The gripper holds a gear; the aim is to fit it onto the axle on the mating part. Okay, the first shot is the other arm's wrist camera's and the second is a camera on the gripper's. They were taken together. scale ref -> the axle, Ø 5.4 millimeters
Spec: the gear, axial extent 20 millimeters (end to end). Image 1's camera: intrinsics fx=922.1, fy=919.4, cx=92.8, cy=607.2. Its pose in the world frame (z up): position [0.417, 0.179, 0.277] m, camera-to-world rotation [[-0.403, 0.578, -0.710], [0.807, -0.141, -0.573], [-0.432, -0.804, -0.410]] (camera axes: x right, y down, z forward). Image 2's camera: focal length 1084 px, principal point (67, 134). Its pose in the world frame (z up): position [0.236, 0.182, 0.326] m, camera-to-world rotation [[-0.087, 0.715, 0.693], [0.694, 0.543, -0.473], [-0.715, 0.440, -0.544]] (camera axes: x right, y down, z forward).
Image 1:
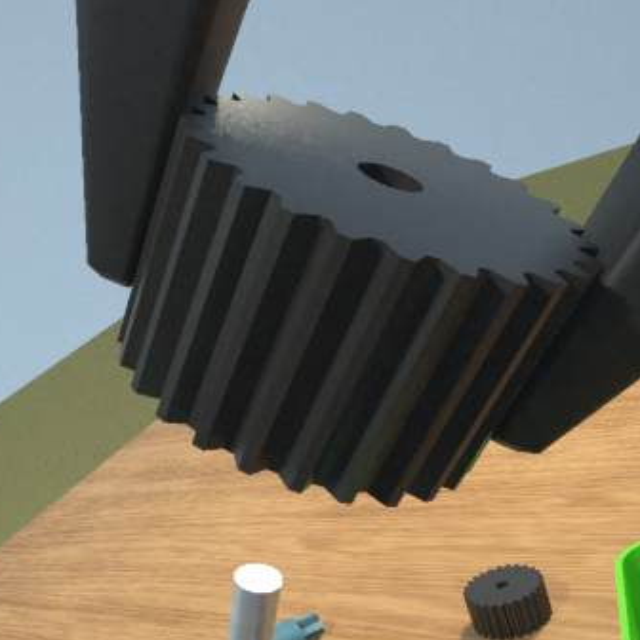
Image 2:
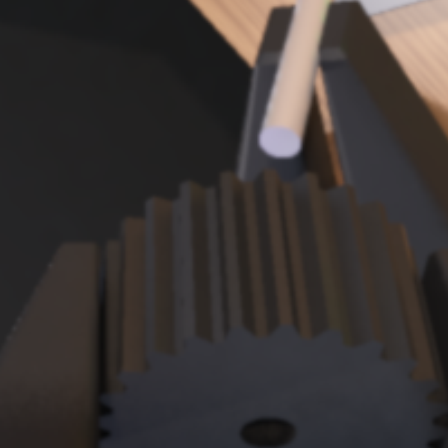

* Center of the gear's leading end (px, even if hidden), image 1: (296, 388)
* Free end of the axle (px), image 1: (258, 578)
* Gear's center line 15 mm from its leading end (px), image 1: (362, 238)
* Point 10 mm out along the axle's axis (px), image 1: (269, 503)
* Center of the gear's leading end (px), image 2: (254, 279)
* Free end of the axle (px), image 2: (279, 141)
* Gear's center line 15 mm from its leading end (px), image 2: (264, 389)
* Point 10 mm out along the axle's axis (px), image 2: (266, 193)
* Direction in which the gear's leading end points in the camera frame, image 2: [0.06, -0.68, 0.73]
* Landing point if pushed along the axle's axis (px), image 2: (287, 145)
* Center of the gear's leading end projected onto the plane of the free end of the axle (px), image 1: (267, 581)
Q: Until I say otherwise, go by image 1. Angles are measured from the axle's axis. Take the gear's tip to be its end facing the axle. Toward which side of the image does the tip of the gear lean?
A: Left
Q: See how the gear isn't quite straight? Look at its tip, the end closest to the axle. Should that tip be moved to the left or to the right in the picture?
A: Right
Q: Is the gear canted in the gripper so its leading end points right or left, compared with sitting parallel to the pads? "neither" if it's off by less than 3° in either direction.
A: neither
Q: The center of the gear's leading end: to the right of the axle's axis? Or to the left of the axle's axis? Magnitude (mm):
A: 1.0 mm right
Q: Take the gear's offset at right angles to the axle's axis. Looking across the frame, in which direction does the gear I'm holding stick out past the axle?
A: To the right.
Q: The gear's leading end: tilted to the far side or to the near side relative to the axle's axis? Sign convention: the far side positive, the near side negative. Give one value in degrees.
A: 2
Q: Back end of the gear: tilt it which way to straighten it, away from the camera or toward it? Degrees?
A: Away from the camera, 2°
